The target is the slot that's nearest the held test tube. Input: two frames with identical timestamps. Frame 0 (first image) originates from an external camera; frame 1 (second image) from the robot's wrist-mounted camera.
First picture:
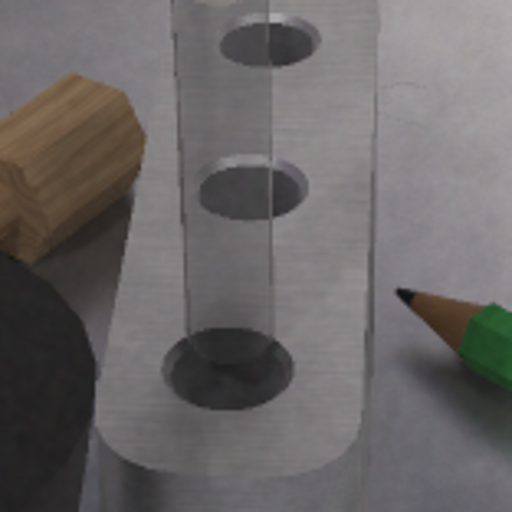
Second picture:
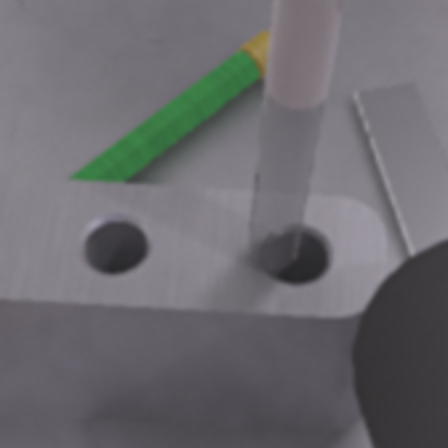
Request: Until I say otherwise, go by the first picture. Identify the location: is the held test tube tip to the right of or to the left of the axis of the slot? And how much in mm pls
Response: right, 0.4 mm
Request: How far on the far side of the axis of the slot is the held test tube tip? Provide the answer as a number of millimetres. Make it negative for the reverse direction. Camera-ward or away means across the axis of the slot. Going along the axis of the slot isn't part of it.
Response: 4.7
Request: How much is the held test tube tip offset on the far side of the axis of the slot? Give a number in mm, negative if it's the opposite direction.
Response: 4.7
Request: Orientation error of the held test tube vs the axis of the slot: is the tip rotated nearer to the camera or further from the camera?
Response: further
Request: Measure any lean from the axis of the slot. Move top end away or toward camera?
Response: away
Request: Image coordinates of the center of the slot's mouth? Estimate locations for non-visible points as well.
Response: [227, 368]
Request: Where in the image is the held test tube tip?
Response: [230, 336]
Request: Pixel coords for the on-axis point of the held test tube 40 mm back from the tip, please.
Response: [221, 42]
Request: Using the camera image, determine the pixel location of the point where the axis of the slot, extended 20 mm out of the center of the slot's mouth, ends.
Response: [224, 214]
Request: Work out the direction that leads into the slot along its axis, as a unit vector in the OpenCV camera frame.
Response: [0.04, 0.88, 0.47]
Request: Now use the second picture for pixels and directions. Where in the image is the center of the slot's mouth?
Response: [296, 254]
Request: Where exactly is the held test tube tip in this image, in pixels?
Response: [271, 251]
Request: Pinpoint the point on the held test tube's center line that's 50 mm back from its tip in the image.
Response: [297, 77]
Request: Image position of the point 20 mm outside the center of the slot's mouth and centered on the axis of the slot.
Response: [295, 193]
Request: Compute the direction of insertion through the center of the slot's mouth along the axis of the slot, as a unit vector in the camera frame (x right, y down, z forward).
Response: [-0.06, 0.50, 0.87]
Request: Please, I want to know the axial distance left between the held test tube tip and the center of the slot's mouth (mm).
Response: 0.6 mm
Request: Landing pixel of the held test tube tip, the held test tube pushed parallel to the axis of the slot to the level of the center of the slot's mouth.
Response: [271, 253]
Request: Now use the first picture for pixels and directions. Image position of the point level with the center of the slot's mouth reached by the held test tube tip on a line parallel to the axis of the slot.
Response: [230, 341]
